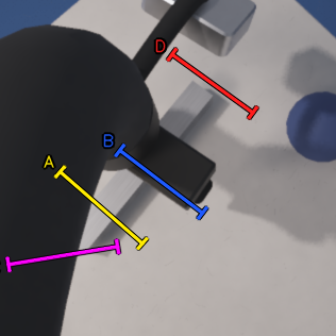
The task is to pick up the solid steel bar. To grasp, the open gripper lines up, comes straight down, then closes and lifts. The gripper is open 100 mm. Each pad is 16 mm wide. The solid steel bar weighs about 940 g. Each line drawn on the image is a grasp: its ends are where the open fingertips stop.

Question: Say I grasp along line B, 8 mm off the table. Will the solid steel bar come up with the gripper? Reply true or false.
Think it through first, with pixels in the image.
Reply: Open fingertips: (119, 150) and (202, 213)
Way in: clear.
The fingers overlap it by 18 mm from their tips.
Width at the pads: 24 mm
Once gripped, the pads press on it head-on.
Weight: about 940 g
Center of mass: (142, 166), 1 mm horizontally from the middle of where it's gripped
The pads can hold that.
Answer: true
